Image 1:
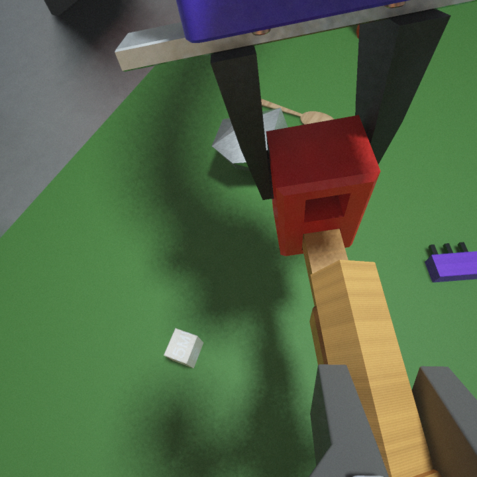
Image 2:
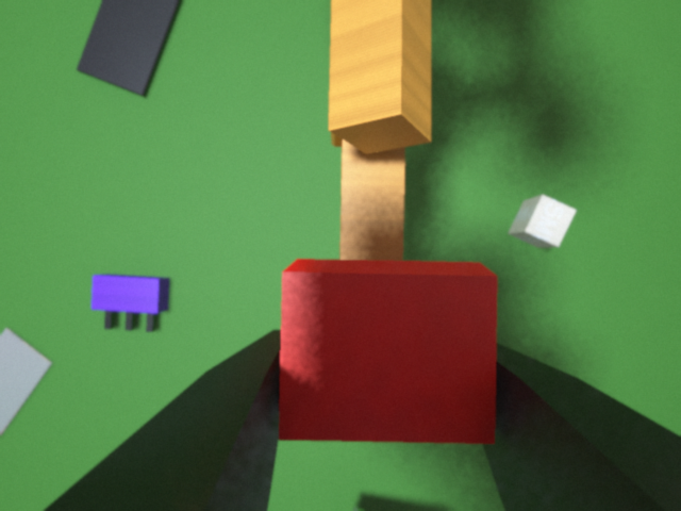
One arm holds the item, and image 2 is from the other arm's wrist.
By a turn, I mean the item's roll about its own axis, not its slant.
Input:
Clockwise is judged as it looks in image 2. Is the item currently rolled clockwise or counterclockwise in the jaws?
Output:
counterclockwise
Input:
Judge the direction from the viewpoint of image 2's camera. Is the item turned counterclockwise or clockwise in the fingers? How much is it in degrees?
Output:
24° counterclockwise
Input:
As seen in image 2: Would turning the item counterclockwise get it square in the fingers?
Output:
no
